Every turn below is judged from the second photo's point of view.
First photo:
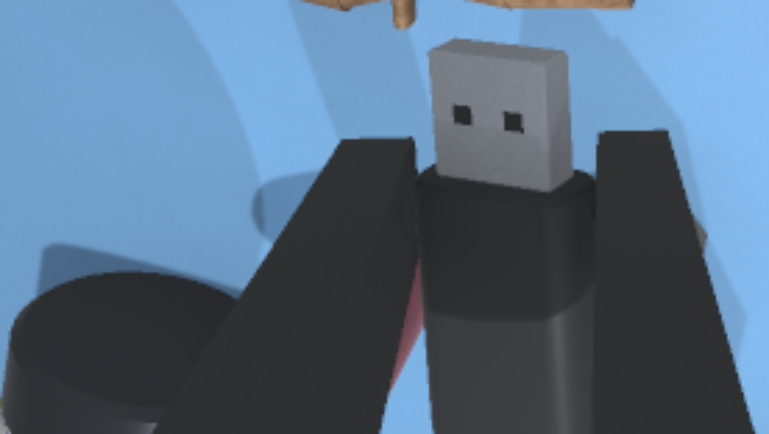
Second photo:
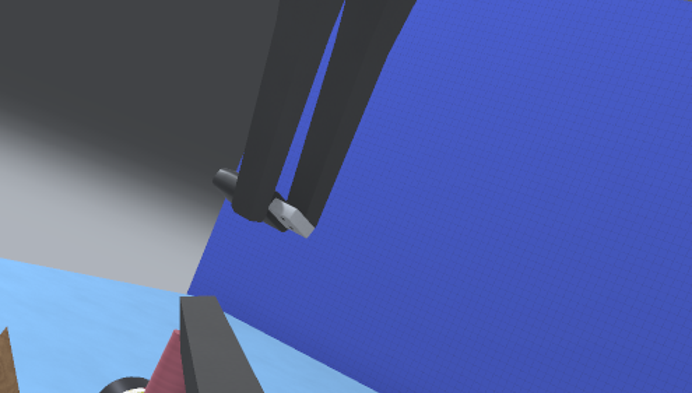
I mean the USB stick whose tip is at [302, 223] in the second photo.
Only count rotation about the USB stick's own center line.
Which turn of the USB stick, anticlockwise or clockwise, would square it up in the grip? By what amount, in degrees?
28° anticlockwise

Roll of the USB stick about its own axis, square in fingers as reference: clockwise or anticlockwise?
clockwise
